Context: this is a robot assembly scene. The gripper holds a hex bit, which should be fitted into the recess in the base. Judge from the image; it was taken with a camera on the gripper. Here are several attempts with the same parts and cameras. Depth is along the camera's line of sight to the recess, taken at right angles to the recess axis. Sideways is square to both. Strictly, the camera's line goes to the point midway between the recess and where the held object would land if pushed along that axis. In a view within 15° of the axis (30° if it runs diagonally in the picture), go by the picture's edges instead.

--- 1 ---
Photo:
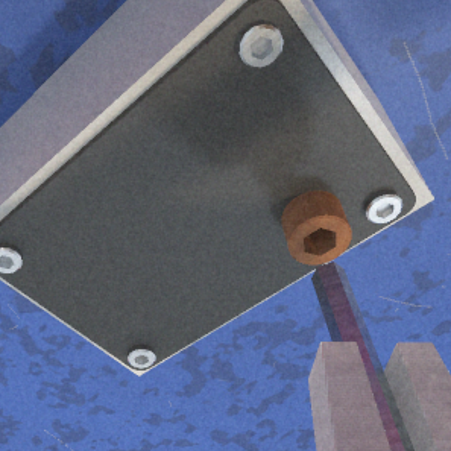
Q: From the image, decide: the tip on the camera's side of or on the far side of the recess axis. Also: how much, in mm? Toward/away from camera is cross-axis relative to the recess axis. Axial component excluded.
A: 1.6 mm to the far side
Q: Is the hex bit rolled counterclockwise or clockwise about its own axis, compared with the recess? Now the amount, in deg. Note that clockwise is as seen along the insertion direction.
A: 21° clockwise
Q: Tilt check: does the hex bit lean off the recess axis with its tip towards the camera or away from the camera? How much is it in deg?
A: 2° towards
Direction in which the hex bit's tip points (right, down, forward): [-0.05, -0.76, 0.65]

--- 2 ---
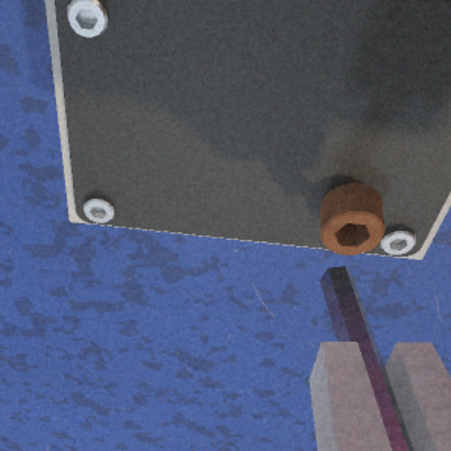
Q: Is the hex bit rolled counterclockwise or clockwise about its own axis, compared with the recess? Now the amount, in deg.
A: 12° counterclockwise
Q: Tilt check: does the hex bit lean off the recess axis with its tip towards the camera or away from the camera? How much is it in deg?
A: 5° away
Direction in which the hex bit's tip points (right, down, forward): [0.01, -0.73, 0.68]

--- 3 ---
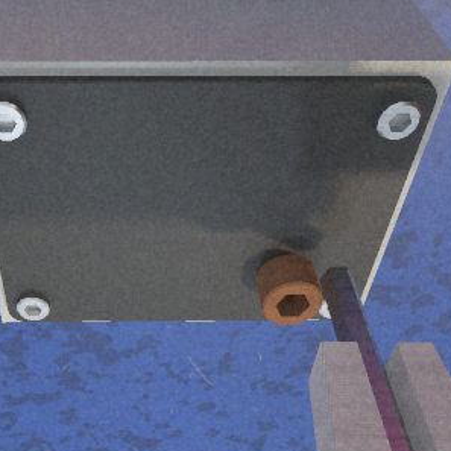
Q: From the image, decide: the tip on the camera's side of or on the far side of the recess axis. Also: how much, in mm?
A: 4.4 mm to the camera's side
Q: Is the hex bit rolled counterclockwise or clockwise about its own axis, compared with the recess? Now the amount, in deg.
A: 8° counterclockwise
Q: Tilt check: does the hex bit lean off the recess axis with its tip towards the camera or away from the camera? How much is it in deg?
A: 2° away
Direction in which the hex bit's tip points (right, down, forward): [0.01, -0.73, 0.68]

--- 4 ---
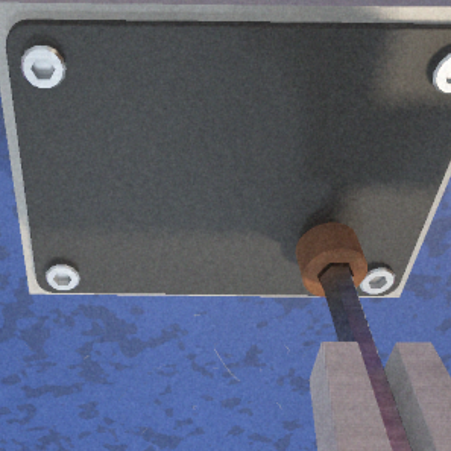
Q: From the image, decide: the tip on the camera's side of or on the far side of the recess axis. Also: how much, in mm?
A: 0.0 mm
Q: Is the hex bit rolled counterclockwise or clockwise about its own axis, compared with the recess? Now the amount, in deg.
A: 0°
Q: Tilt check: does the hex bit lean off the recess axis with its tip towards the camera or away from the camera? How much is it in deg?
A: 0°
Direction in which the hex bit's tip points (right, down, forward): [0.01, -0.73, 0.68]

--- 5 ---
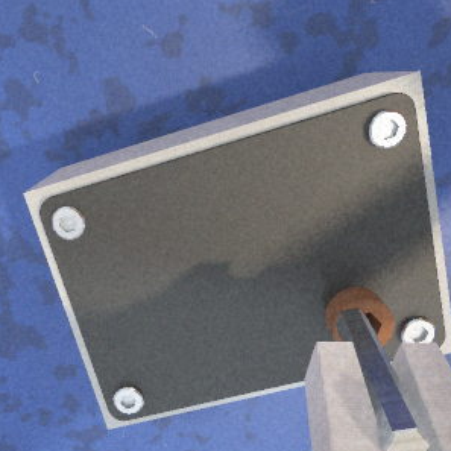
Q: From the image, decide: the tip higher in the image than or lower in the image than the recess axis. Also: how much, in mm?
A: 2.3 mm higher
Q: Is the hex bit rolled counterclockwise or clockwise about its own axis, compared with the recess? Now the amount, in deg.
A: 1° clockwise
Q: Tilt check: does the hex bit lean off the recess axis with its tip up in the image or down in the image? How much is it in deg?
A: 1° up
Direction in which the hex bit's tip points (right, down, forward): [0.15, -0.40, 0.90]

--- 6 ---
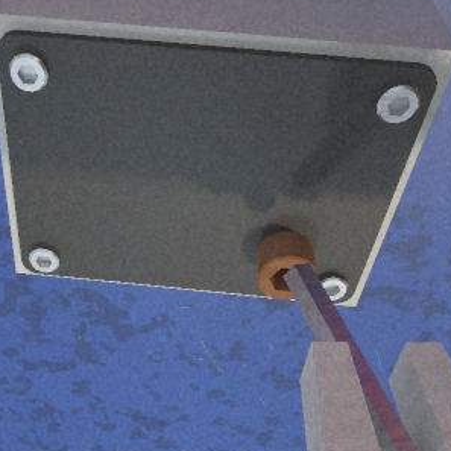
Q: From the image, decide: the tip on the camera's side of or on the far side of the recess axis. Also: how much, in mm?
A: 8.6 mm to the camera's side
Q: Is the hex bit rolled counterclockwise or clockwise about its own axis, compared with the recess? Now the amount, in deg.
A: 2° counterclockwise
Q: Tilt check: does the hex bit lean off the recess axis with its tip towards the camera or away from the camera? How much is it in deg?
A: 7° towards
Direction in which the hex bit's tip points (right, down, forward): [-0.21, -0.75, 0.63]
